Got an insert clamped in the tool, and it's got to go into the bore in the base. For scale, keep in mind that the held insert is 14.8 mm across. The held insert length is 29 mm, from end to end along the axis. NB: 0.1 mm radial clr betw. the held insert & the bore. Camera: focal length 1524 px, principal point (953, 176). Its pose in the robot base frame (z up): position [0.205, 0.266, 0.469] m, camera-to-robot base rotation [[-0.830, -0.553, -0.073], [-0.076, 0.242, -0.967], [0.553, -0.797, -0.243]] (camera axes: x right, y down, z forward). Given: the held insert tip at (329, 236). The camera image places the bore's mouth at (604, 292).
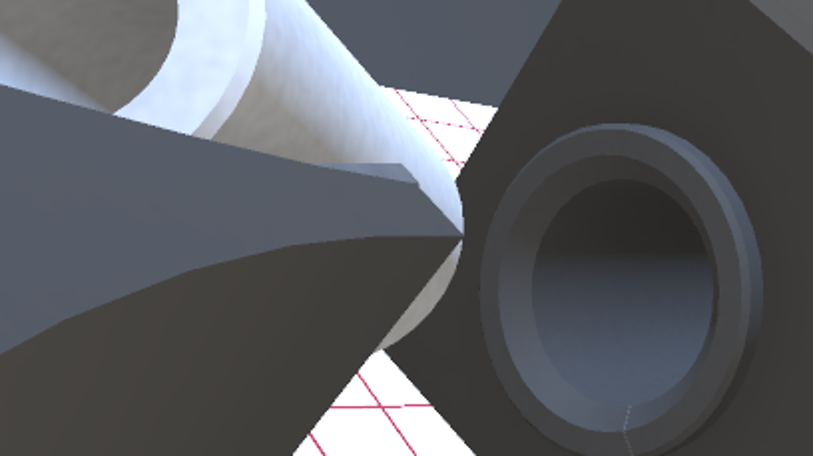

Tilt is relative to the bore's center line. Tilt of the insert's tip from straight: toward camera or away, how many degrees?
Away, 29°
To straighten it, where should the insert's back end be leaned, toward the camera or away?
It should be leaned away from the camera.
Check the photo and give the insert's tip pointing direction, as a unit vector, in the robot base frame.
[-0.20, -0.84, -0.50]
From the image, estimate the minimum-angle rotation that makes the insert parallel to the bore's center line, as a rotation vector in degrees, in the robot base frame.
[-27, 14, -12]
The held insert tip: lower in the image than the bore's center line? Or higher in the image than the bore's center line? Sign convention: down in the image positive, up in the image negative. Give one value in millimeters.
-3.8
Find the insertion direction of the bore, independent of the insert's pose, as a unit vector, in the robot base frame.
[-0.45, -0.89, 0.00]
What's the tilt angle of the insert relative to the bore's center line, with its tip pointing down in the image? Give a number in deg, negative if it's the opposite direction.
+15
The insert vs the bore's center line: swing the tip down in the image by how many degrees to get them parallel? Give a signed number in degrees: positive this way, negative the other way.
-15
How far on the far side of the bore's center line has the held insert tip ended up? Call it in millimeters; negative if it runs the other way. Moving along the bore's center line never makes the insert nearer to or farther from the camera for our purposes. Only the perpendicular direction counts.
+4.6
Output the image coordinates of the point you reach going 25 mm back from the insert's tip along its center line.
(115, 69)
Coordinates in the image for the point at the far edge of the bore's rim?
(516, 294)
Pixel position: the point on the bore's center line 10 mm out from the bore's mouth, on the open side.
(495, 298)
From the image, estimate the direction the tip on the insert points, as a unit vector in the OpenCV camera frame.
[-0.04, 0.31, 0.95]
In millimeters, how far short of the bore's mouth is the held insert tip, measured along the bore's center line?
18.0 mm
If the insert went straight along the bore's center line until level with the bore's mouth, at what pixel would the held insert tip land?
(548, 235)
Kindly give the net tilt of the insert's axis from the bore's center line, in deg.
33°
